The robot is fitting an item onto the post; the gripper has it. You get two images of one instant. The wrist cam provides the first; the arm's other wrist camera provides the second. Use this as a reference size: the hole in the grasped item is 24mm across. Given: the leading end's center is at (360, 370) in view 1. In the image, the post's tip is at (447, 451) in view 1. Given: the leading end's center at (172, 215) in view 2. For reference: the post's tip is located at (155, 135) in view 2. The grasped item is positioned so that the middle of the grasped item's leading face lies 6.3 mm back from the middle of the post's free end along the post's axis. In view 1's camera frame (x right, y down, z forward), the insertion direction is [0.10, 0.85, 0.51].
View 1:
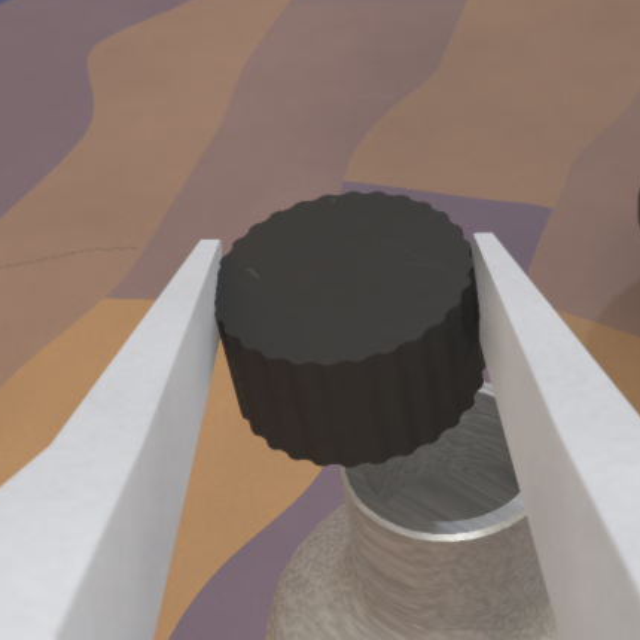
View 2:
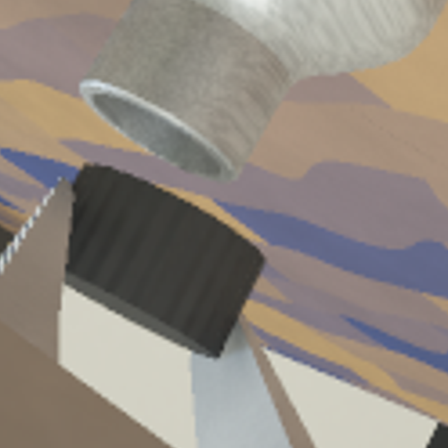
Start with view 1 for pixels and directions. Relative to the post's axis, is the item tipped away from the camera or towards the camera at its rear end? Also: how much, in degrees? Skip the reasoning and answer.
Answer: 1° towards
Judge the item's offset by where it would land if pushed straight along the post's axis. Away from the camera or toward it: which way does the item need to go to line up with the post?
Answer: toward
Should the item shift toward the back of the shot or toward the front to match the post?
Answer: Toward the front
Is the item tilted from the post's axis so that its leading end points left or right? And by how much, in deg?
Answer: 3° right
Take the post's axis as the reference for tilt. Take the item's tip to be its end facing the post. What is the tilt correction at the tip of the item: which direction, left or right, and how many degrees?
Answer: Left, 3°
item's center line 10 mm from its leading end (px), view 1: (347, 301)
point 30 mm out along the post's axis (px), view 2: (31, 342)
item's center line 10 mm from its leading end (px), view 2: (138, 281)
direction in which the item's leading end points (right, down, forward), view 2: [0.46, -0.86, 0.22]
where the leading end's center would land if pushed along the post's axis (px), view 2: (196, 175)
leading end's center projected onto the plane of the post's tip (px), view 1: (366, 412)
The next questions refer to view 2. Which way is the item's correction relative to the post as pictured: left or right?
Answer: Left
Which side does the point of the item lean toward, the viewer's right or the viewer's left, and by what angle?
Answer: The viewer's left, 3°
